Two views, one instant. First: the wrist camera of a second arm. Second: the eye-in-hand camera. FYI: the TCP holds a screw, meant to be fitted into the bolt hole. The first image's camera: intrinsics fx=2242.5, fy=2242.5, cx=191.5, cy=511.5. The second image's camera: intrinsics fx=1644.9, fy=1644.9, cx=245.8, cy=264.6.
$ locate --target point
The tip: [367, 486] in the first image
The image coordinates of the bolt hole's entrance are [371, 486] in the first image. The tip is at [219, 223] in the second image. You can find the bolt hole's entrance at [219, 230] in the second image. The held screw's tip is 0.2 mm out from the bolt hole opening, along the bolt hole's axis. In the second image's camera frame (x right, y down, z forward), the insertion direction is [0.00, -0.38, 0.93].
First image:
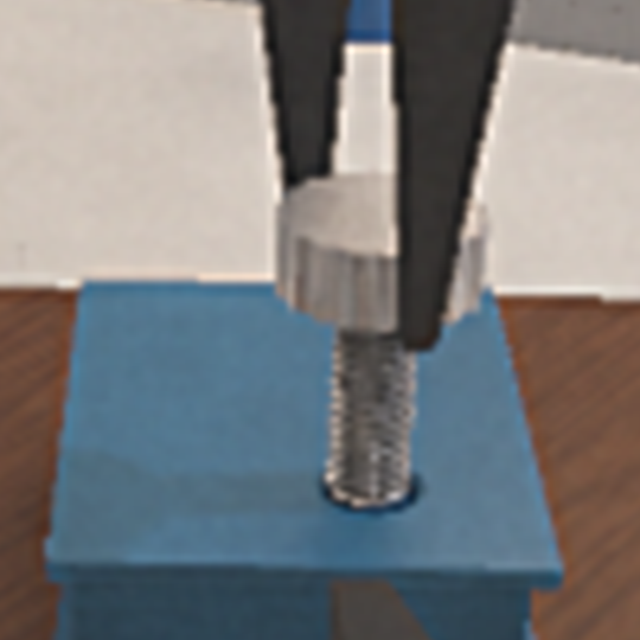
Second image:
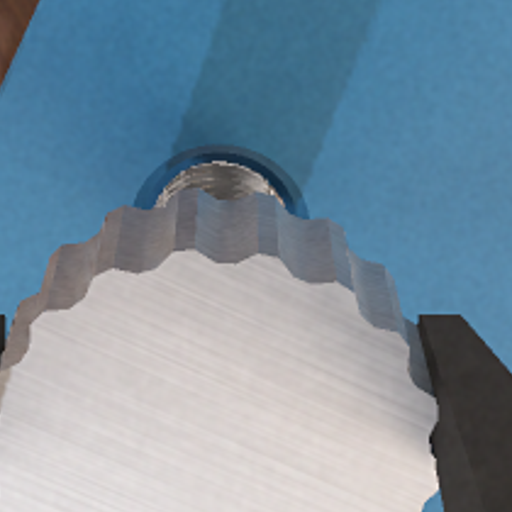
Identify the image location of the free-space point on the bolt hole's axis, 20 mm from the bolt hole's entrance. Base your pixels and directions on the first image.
[379, 363]
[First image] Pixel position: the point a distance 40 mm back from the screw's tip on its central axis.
[381, 231]
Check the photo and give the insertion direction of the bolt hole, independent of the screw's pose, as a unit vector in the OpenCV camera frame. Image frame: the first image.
[-0.02, 0.86, 0.52]
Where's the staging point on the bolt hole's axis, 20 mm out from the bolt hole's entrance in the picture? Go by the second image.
[215, 325]
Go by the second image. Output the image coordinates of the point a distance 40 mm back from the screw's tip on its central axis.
[212, 442]
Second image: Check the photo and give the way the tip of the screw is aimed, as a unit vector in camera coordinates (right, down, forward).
[-0.01, -0.37, 0.93]
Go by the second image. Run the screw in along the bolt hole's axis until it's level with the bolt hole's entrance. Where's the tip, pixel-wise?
[219, 222]
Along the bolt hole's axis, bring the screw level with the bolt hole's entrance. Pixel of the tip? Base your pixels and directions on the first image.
[366, 487]
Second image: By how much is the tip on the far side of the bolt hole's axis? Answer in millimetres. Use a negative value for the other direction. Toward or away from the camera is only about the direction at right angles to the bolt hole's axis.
-0.7
